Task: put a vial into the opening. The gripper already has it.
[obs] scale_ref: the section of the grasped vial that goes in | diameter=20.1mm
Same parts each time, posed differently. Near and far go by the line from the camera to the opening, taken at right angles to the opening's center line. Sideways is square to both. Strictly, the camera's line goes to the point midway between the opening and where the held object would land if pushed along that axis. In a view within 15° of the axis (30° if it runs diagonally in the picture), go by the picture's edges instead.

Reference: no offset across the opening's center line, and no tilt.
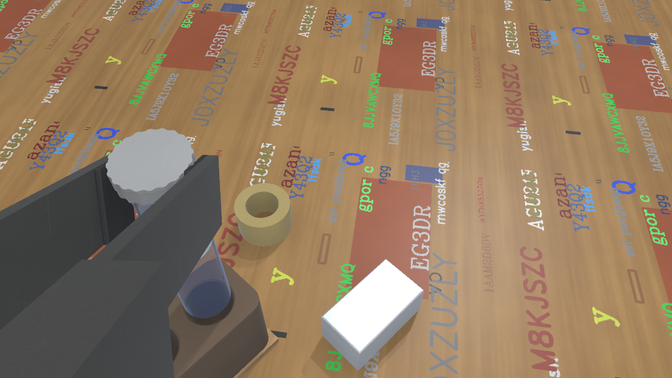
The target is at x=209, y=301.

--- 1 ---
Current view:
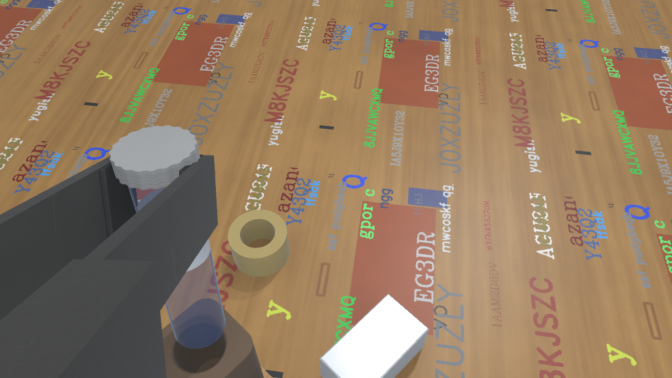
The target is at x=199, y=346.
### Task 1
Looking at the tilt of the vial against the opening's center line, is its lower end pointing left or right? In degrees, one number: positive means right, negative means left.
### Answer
-7
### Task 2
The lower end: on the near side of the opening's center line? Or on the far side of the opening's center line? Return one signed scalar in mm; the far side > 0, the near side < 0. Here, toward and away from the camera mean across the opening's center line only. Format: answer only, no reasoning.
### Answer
4.3
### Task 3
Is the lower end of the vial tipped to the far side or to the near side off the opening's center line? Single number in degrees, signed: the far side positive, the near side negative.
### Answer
-11
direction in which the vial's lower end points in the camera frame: [0.00, 0.79, 0.61]

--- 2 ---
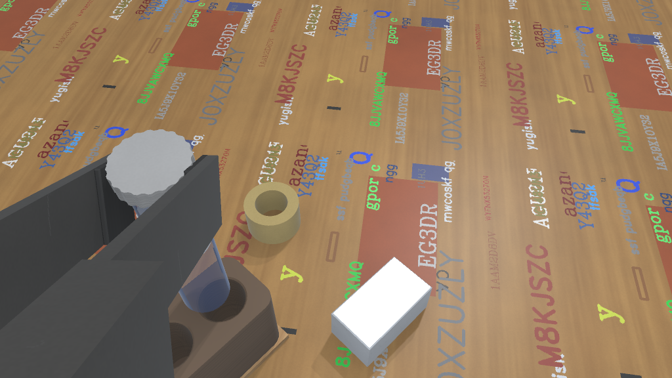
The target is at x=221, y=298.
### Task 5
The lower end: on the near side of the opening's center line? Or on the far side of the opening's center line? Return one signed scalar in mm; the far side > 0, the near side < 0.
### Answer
2.5
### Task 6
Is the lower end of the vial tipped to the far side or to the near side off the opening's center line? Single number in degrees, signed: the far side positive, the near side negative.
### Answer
2
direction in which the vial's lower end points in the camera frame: [-0.01, 0.60, 0.80]

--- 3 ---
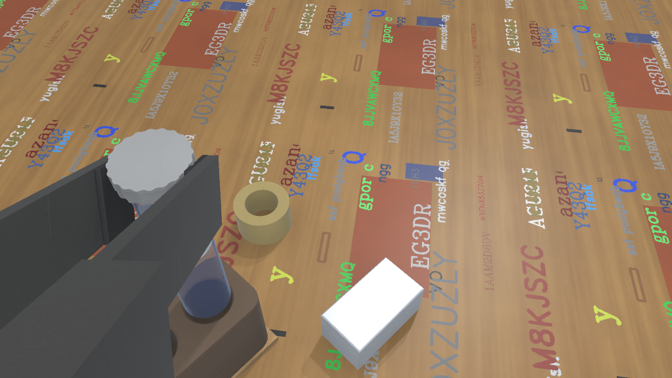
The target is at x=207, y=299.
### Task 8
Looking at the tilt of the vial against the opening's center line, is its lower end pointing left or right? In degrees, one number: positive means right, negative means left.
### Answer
0
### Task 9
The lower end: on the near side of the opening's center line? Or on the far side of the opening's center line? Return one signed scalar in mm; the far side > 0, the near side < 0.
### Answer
0.1
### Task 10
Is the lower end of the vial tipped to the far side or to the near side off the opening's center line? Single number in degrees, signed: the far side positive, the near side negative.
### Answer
0
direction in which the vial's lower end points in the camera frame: [0.00, 0.63, 0.77]

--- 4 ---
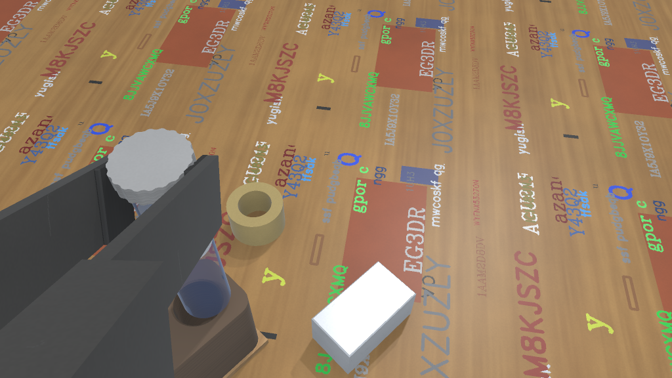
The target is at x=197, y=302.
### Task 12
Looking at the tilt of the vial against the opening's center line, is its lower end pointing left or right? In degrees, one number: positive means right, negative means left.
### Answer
1
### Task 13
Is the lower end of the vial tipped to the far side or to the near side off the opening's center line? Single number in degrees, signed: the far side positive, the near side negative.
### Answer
-1
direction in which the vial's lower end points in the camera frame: [0.00, 0.63, 0.77]

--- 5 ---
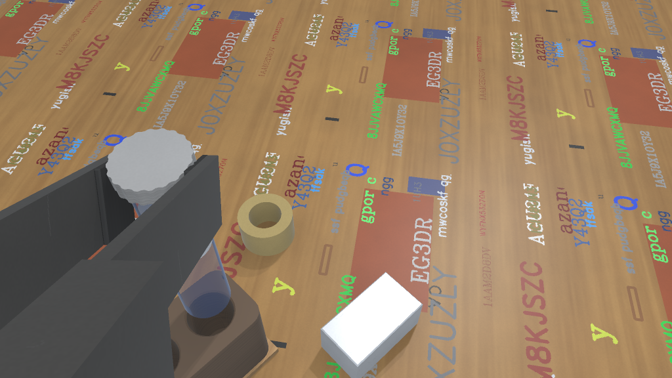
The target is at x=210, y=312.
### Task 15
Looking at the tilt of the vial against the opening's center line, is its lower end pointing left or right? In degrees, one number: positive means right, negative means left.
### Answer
0
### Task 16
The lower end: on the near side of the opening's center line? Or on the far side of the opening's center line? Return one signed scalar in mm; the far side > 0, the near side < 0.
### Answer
1.4
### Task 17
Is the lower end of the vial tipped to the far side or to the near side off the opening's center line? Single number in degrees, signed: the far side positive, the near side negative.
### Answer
0
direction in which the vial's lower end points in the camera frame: [0.00, 0.63, 0.77]

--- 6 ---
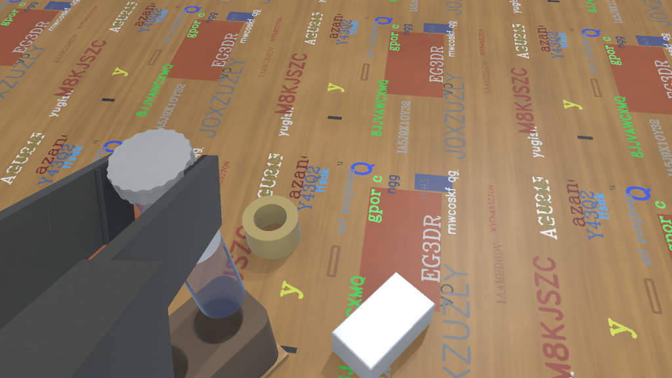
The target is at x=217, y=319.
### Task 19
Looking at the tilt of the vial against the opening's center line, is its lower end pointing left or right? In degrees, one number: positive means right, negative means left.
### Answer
3
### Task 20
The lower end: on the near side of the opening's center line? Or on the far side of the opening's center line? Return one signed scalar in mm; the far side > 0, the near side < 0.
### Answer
4.6
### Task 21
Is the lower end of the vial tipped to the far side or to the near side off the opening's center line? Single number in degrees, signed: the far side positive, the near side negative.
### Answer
-2
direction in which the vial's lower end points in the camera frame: [0.08, 0.63, 0.77]

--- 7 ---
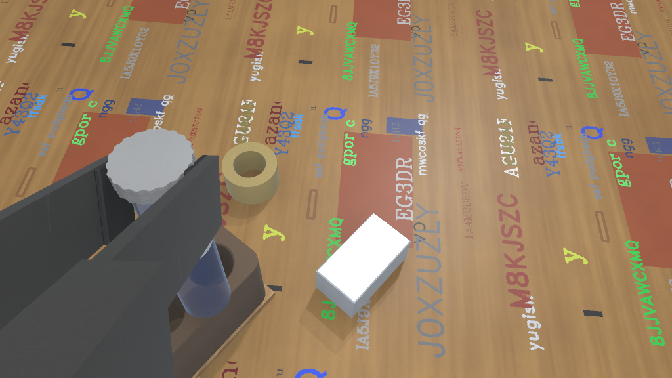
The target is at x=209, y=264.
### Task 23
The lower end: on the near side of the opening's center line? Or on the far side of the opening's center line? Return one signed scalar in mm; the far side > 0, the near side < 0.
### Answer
-15.6
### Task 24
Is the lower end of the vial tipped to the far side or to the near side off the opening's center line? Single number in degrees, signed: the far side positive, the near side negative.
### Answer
-7
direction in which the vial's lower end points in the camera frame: [0.00, 0.63, 0.77]
